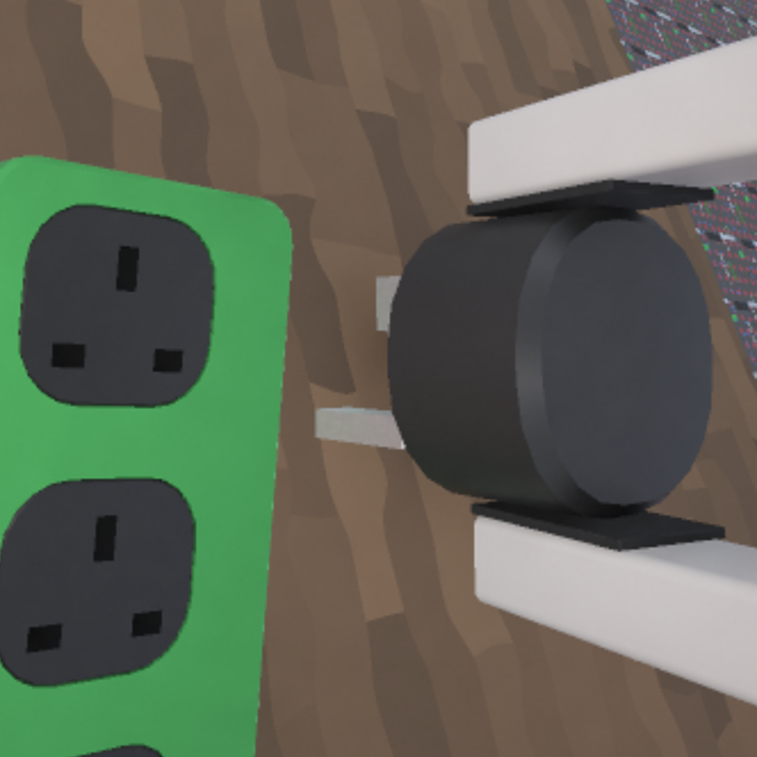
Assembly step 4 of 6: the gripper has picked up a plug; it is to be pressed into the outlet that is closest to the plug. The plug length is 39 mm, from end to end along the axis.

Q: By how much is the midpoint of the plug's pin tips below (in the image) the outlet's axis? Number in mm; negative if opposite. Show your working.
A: Leading end at (384, 354), outlet at (124, 308)
Gap along the axis ≈ 53.8 mm
Pushed straight in, it lands at (179, 335)
Its miss has a component of 22.7 px toward the bottom of the picture
Scale that way ≈ 5.18 px/mm
Offset = 22.7 / 5.18 = 4.4 mm
Final answer: 4.4
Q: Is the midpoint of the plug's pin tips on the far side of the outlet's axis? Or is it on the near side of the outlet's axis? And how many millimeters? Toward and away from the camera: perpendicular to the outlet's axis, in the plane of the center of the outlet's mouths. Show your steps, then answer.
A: Leading end at (384, 354), outlet at (124, 308)
Gap along the axis ≈ 53.8 mm
Pushed straight in, it lands at (179, 335)
Its miss has a component of 56.7 px to the far side
Scale that way ≈ 4.32 px/mm
Offset = 56.7 / 4.32 = 13.1 mm
Final answer: 13.1 mm to the far side
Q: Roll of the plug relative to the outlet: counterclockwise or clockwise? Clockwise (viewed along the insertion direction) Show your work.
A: Across its leading end, its midline runs from (383, 278) to (385, 431)
Matched to the outlet, that would run from (386, 278) to (381, 431)
So it's rolled about 3° counterclockwise
Final answer: Counterclockwise
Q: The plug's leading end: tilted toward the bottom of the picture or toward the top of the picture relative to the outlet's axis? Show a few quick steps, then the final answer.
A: Leading end at (384, 354)
30 mm back along its center line: (562, 358)
If it were straight, that would be at (566, 371)
The difference has a component of 12.5 px toward the top of the picture
At about 8.11 px/mm, that's 12.5 / 8.11 = 1.5 mm
Its tail end leans asin(1.5 / 30) = 3° that way, so its leading end points toward the bottom of the picture
Final answer: Down
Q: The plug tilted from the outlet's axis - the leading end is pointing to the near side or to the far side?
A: Far side
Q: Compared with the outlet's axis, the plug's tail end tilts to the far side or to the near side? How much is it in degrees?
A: 2 deg to the near side
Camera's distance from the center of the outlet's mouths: 17.7 cm
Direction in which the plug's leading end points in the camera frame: [-0.55, 0.05, 0.83]
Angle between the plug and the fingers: 10 deg
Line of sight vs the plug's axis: 46 deg
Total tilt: 4 deg
